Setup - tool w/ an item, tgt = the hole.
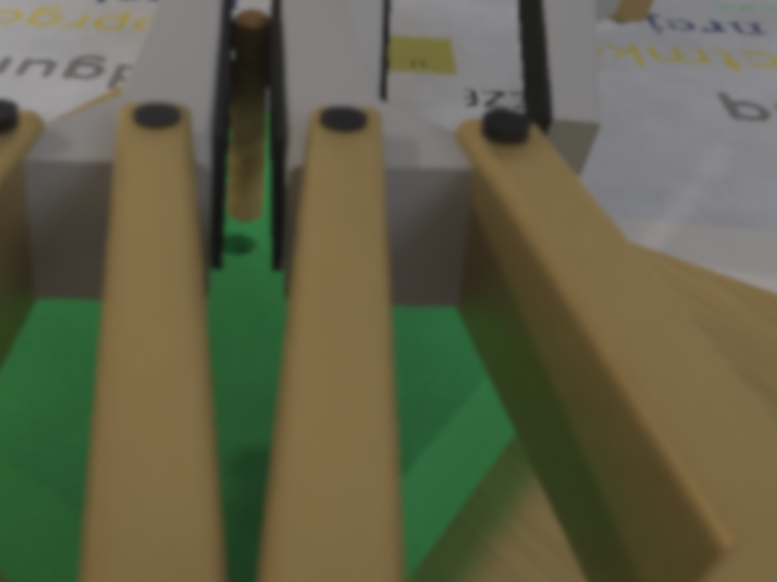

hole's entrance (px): (237, 242)
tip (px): (245, 215)
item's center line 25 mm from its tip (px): (251, 49)
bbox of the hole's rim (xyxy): [218, 231, 256, 253]
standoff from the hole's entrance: 4.3 mm
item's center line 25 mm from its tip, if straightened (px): (248, 49)
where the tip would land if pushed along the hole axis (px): (244, 242)
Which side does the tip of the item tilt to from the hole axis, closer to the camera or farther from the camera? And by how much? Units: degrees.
farther, 0.3°
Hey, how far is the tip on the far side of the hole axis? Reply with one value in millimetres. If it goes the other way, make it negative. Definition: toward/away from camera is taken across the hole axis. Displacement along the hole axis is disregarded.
0.0
